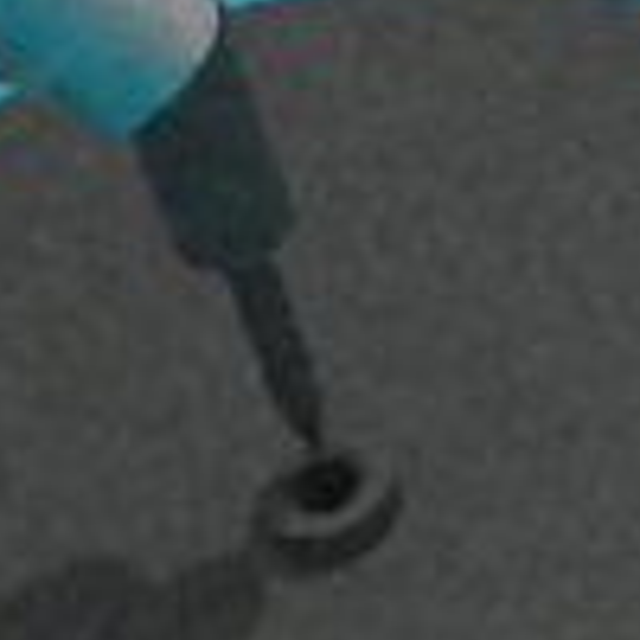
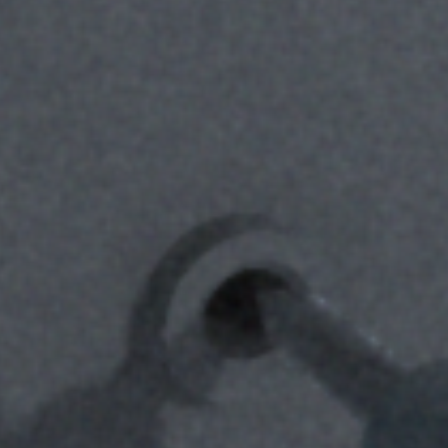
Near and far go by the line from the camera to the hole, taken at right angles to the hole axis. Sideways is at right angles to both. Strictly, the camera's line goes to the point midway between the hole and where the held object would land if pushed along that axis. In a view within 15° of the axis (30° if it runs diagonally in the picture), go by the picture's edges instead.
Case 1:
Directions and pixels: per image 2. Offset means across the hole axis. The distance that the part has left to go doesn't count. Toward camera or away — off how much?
2 mm toward the camera.
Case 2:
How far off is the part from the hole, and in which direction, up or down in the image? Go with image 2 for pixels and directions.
2 mm up
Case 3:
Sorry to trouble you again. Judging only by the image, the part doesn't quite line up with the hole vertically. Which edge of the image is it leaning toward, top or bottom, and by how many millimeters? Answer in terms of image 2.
Top, 2 mm
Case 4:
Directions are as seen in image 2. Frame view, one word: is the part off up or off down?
up
